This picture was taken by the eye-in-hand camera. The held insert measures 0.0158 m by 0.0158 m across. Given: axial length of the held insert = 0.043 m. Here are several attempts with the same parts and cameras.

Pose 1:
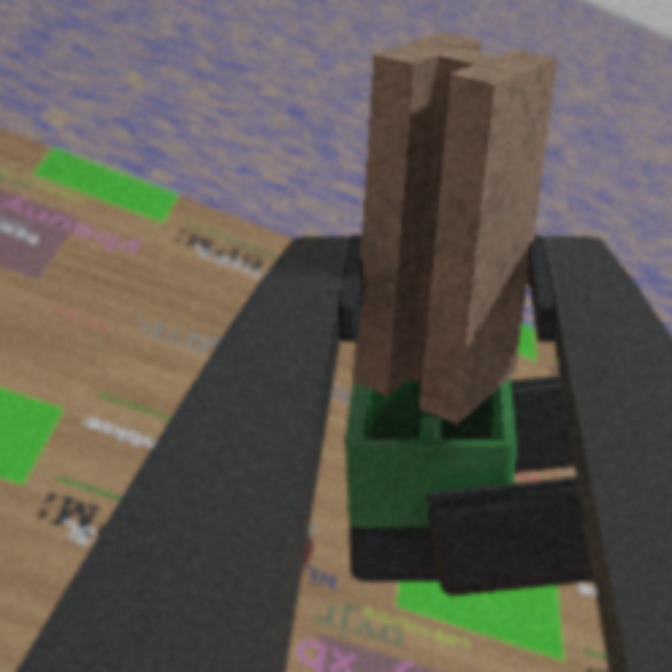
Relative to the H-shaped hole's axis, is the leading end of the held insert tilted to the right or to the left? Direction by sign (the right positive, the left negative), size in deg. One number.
-5
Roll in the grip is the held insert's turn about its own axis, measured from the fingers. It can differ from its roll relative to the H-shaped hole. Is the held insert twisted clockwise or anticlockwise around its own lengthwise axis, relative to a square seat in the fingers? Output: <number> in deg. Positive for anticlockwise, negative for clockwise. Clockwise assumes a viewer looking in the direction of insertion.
-31
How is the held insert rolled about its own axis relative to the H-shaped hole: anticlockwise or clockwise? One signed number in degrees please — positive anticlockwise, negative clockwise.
-31
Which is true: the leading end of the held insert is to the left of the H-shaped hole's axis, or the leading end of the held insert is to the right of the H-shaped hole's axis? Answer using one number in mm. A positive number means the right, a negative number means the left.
+1
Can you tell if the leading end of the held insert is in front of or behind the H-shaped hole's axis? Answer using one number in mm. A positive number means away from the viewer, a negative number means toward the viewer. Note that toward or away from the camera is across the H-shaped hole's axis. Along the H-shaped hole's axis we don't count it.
-6
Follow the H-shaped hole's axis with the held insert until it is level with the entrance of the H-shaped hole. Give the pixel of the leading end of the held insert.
(435, 423)

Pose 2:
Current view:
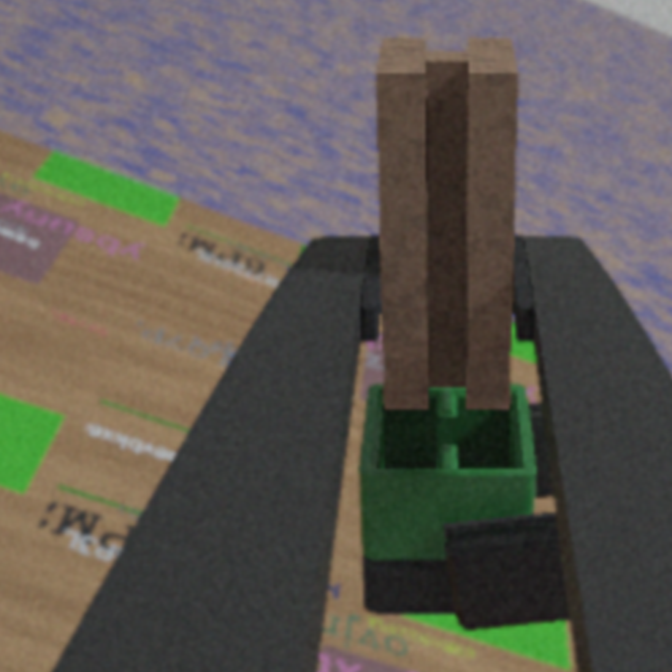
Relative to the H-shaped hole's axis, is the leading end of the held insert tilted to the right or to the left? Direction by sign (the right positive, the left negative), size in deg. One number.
0
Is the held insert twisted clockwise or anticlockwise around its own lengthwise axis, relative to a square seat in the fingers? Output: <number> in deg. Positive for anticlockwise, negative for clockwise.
0
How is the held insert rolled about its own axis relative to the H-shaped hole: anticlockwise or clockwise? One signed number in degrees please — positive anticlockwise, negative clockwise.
0
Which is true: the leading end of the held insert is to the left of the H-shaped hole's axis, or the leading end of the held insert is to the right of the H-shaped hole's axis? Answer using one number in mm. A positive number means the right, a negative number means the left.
0
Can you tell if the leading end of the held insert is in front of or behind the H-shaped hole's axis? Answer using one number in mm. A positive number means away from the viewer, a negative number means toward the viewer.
0
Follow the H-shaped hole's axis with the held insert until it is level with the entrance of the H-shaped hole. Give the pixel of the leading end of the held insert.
(447, 426)

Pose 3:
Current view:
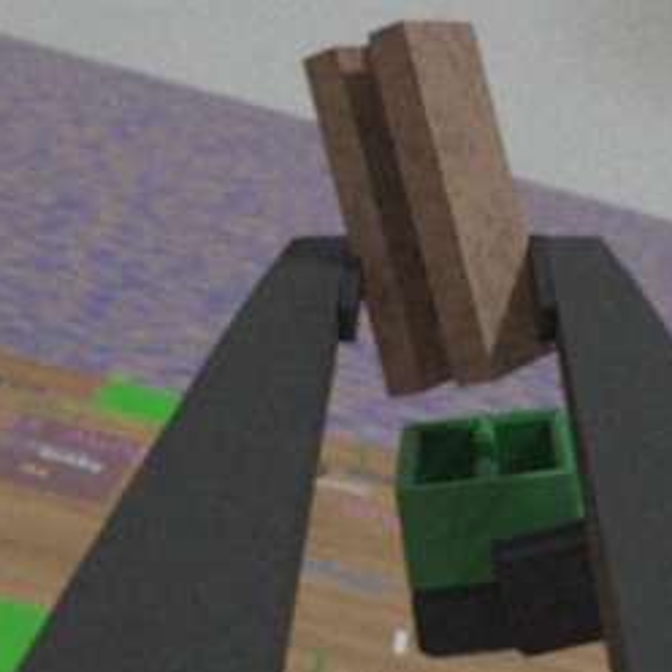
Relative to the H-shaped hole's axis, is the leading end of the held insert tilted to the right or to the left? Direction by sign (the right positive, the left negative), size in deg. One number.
+7
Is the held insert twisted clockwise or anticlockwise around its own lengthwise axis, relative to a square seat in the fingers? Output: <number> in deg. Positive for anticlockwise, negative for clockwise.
-33
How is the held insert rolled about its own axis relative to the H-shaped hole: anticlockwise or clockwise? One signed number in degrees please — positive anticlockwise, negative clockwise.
-30
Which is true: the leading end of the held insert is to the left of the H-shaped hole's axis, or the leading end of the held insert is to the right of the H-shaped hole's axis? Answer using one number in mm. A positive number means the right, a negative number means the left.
0
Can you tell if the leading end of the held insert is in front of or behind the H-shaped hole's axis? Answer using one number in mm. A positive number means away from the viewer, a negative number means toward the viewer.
-2
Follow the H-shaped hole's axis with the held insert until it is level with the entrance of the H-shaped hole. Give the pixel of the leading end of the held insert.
(483, 452)

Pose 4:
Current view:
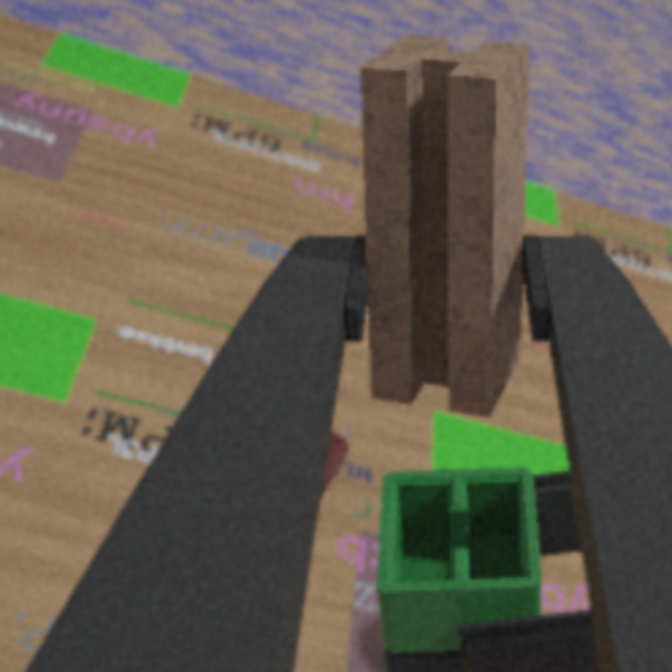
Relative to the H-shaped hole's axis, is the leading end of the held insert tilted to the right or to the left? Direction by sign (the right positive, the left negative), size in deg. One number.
-3
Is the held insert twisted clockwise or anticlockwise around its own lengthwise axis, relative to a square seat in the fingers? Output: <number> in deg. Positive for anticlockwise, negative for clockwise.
-17
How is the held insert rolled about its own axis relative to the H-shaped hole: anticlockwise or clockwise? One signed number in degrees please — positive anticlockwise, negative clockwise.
-17
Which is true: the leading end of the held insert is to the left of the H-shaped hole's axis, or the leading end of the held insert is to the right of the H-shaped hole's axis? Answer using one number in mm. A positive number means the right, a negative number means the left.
0
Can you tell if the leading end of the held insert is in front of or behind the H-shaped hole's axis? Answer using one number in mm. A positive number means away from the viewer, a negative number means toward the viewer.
+2
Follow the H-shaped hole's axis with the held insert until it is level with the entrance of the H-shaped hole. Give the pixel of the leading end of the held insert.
(456, 513)

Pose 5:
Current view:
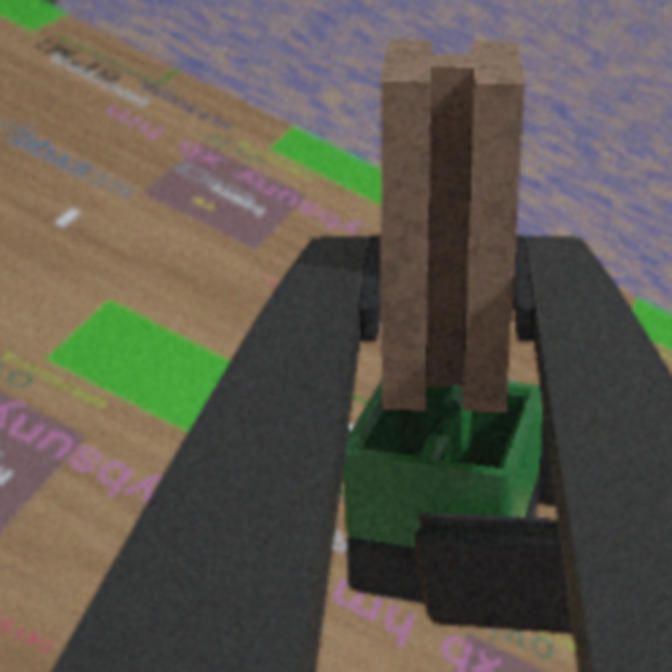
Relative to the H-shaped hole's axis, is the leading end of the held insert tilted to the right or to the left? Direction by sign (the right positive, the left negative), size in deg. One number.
-1
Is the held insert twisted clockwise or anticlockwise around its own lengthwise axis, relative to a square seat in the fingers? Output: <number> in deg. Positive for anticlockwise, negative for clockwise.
0
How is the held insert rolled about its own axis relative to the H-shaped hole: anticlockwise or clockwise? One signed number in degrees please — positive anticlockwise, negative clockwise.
+14
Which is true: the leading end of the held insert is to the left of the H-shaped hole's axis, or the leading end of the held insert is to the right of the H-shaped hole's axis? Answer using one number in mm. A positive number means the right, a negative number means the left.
0
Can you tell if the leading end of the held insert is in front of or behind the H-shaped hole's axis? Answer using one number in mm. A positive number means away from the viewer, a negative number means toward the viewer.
+2
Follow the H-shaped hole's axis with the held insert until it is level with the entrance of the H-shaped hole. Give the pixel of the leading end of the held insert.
(444, 410)

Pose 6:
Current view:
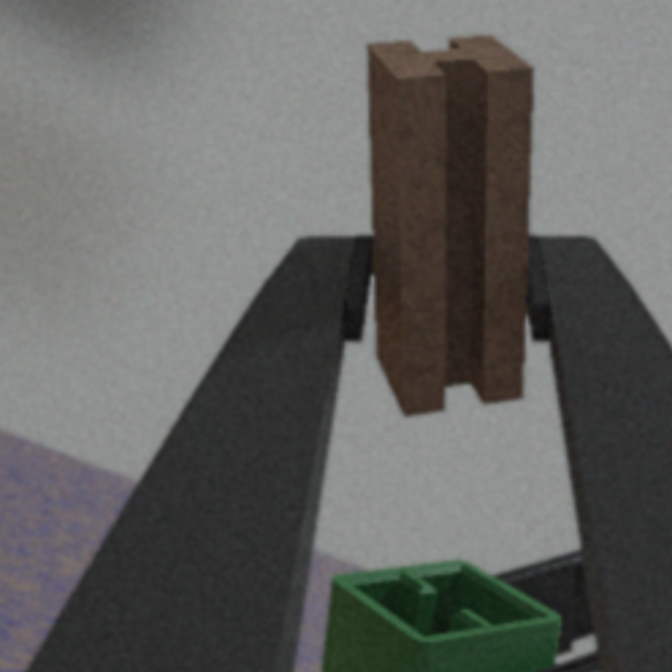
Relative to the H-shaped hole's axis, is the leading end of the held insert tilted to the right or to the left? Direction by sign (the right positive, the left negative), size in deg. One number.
+6
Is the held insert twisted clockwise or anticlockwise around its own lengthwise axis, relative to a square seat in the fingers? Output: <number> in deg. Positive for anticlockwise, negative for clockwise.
+16
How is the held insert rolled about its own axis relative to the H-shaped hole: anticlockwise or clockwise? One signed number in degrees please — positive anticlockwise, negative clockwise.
-18
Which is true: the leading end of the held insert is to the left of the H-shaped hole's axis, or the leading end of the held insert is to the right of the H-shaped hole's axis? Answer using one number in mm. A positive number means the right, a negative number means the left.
-3
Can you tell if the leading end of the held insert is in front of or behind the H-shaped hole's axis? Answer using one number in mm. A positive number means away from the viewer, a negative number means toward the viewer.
+4
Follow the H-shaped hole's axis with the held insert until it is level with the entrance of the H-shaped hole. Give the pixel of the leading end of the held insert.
(422, 583)

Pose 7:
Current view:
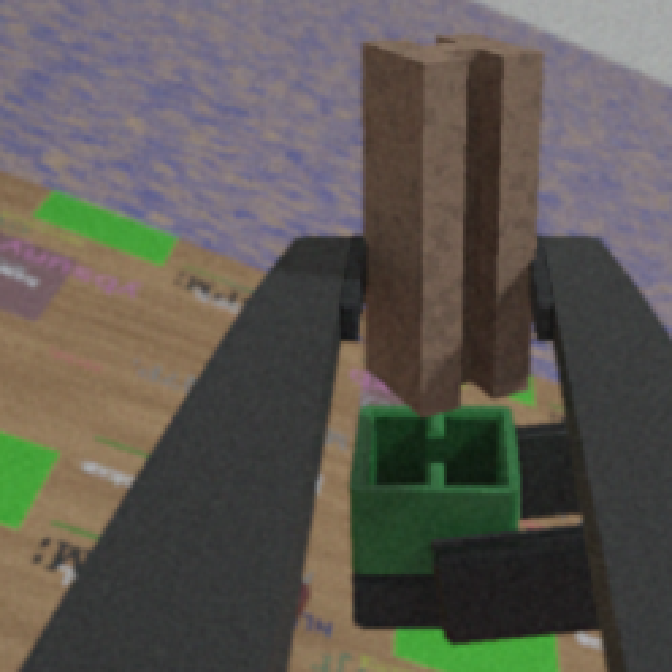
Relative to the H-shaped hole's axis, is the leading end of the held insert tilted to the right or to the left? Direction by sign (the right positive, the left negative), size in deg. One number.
0
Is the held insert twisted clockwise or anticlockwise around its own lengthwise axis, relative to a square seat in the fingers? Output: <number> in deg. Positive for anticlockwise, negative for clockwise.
+29
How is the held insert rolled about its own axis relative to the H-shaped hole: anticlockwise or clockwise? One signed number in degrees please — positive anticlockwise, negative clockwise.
+29
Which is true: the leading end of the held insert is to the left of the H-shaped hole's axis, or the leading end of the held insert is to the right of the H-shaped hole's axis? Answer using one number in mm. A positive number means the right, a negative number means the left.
+1
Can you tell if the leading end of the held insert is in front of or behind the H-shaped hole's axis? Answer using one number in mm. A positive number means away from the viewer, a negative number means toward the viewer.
-5
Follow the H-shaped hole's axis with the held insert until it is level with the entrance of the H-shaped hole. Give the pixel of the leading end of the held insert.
(445, 465)

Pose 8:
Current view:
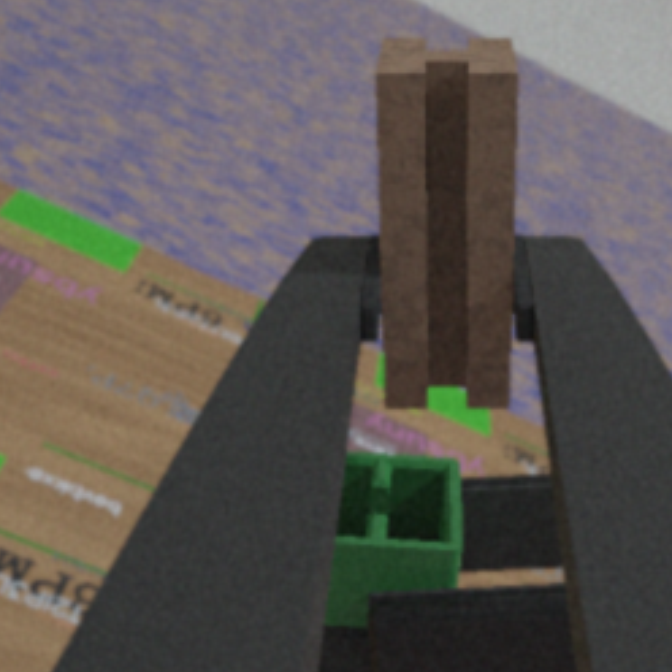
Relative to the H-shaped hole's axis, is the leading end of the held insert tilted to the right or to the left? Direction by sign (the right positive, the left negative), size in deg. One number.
+4
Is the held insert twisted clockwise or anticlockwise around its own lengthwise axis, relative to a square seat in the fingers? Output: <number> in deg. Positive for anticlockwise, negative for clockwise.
0
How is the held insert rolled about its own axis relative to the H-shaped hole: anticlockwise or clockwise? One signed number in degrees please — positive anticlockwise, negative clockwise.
0
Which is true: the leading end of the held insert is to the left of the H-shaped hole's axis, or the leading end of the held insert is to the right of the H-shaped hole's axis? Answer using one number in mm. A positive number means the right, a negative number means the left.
+8
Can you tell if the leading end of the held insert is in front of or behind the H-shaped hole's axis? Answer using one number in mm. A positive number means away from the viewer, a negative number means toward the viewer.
0
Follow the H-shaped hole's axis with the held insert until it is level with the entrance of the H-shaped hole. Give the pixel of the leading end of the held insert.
(436, 499)
